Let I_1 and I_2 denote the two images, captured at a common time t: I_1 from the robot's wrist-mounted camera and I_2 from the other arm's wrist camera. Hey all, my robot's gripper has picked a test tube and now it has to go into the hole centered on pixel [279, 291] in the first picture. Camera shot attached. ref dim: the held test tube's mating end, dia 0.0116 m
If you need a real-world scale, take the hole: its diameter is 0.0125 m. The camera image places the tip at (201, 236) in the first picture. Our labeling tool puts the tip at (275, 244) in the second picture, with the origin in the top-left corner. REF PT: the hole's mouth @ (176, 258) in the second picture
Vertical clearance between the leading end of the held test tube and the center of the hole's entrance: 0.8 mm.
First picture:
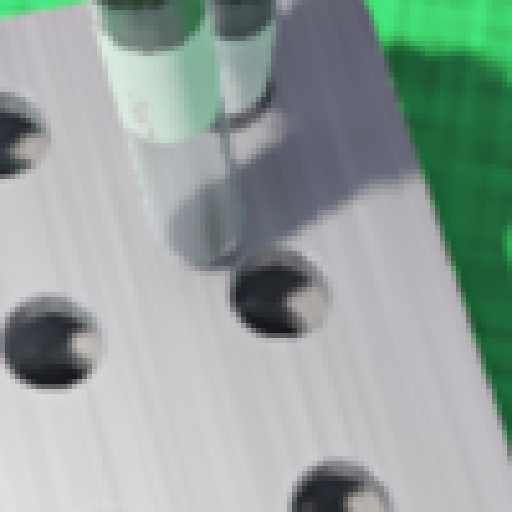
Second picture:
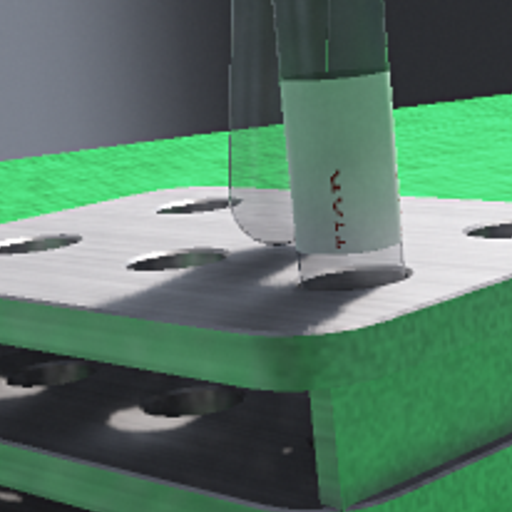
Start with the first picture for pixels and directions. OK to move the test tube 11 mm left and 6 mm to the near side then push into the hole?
No. That move goes the wrong way. Swing the test tube's back end 8° right, pivoting on its tip. Move the test tube 11 mm right and 6 mm to the near side. Then guide it straight in.
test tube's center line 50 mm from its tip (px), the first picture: (155, 30)
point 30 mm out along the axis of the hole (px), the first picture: (301, 188)
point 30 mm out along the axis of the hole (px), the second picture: (147, 9)
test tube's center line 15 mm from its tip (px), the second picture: (278, 120)
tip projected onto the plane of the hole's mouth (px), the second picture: (275, 251)
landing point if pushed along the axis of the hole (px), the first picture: (200, 239)
